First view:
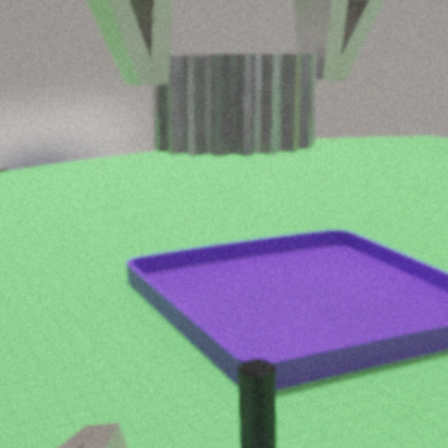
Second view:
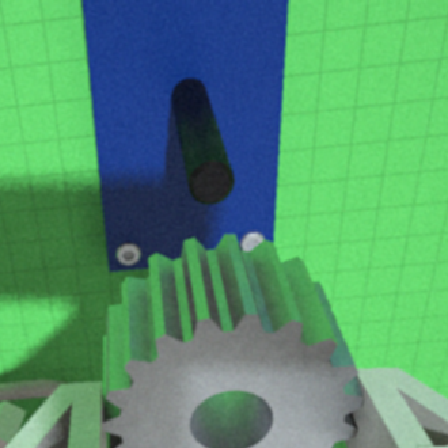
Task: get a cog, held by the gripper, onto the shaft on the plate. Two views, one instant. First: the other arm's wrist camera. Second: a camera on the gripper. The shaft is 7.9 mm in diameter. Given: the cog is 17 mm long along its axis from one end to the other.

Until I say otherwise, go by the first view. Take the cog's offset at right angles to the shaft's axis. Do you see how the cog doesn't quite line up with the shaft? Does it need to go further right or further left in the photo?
It needs to go further right.
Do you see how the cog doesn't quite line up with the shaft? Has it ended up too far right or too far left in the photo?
It's ended up too far left.
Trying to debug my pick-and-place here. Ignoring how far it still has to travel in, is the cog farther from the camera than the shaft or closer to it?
Closer
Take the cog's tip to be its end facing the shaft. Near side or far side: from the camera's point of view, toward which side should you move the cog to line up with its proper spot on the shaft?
Far side
